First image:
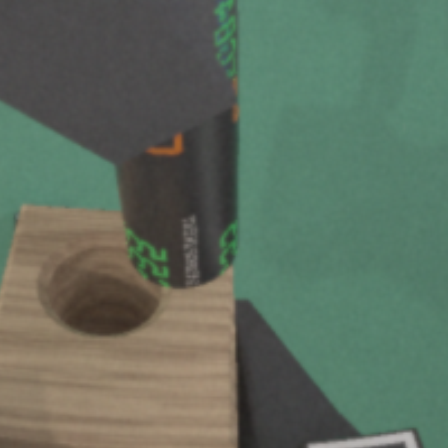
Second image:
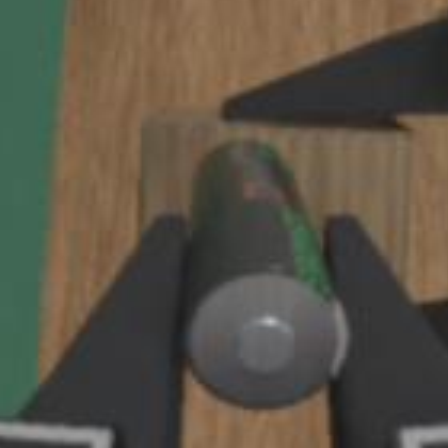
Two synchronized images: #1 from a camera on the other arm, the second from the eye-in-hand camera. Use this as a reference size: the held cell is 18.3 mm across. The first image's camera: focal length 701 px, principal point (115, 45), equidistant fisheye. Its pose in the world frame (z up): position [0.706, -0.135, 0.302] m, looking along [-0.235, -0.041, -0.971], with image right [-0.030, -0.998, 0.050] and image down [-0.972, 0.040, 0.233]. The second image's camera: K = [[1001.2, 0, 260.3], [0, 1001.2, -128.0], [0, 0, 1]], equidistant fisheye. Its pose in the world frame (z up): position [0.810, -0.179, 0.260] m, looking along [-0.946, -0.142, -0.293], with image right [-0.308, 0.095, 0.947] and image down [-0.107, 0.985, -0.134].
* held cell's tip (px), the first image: (182, 245)
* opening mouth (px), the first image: (104, 282)
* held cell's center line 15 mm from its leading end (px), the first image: (178, 183)
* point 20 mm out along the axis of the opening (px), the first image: (102, 205)
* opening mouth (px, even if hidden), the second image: (240, 248)
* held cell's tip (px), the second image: (243, 189)
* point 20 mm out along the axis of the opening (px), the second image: (239, 275)
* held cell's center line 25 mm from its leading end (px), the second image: (249, 233)
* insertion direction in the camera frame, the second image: [-0.02, 0.14, 0.99]
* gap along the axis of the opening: 11.2 mm
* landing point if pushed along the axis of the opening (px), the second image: (243, 179)
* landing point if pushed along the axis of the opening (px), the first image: (179, 286)
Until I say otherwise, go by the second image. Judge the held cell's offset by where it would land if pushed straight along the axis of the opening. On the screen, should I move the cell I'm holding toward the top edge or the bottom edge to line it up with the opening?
bottom
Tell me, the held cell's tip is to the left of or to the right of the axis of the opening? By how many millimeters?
0.7 mm right
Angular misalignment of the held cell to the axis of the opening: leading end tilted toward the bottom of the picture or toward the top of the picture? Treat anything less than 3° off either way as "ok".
up
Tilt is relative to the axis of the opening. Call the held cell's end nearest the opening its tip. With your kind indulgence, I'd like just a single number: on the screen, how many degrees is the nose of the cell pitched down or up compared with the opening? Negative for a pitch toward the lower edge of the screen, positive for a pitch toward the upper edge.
+6°
